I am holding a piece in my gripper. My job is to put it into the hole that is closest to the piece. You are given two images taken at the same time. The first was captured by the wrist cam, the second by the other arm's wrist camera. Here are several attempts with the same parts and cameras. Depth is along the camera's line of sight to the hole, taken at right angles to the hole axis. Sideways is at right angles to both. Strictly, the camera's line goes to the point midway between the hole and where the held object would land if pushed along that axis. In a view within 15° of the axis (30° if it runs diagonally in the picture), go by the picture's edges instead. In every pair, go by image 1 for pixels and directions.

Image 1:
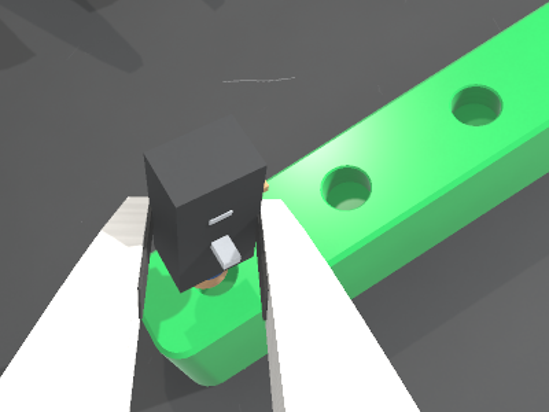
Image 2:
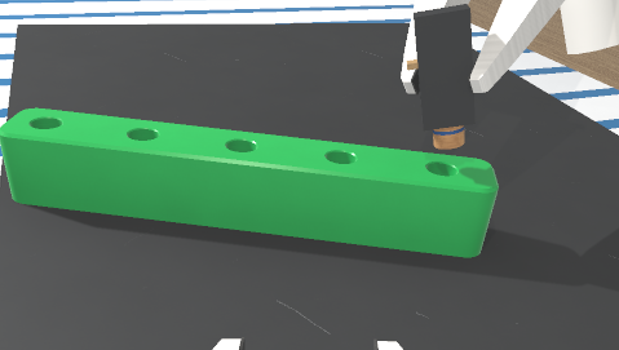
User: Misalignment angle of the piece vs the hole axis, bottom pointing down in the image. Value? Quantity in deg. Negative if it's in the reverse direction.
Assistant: 2.3
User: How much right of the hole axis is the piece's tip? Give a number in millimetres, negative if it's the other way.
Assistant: 0
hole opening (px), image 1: (213, 272)
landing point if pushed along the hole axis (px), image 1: (213, 280)
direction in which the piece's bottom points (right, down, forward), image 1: [-0.01, 0.55, 0.84]

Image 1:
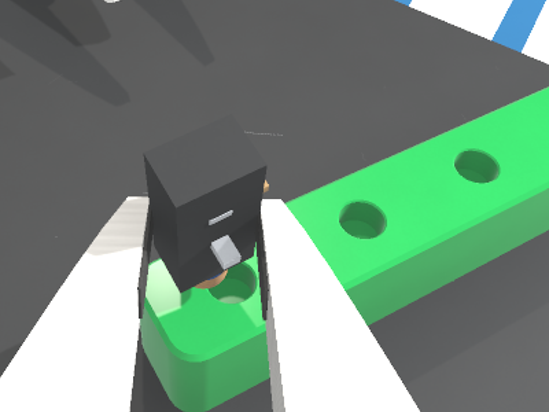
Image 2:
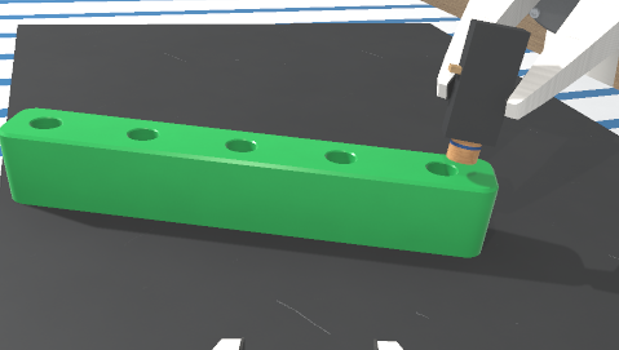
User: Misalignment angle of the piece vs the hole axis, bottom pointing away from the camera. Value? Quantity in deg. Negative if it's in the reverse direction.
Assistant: 9.1
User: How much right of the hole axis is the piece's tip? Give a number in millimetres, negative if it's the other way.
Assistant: -7
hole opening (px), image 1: (230, 280)
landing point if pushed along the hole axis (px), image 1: (203, 280)
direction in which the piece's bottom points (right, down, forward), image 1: [-0.01, 0.55, 0.84]

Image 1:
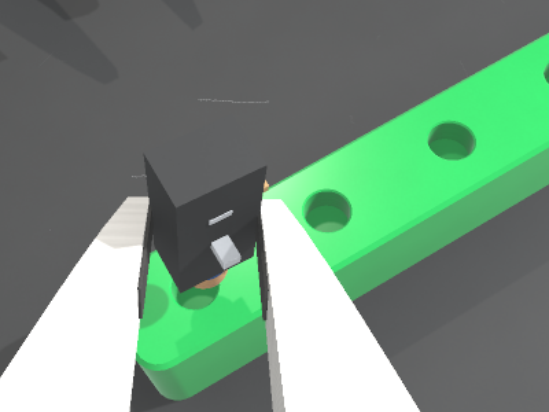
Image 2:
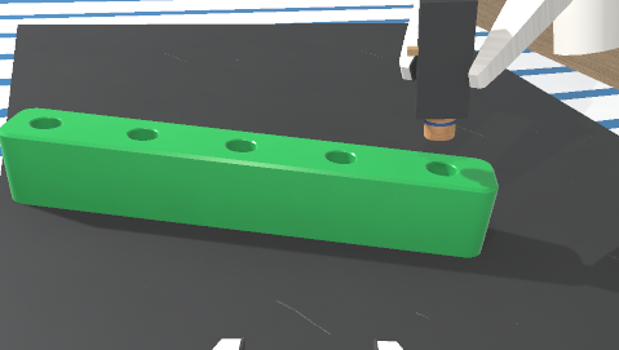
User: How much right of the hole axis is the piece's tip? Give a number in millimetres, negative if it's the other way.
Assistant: 4
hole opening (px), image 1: (194, 285)
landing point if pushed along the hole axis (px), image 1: (209, 285)
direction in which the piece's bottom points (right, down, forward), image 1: [-0.01, 0.55, 0.84]

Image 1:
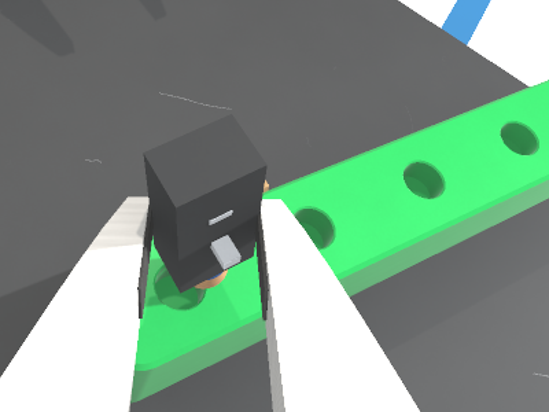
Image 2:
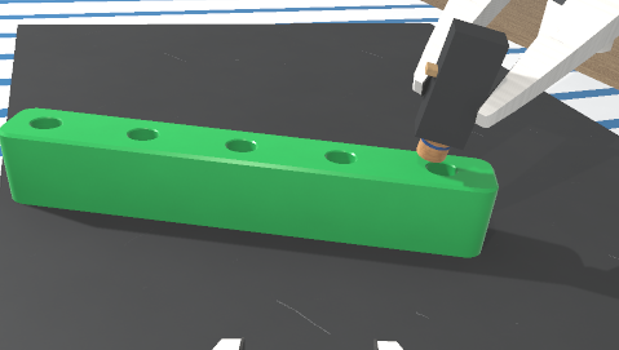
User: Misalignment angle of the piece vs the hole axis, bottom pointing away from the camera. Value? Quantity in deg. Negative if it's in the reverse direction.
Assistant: 4.3
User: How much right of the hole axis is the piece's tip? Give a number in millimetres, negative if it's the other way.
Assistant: 3
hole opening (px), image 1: (180, 285)
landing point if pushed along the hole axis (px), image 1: (199, 275)
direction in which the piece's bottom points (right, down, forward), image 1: [-0.01, 0.55, 0.84]
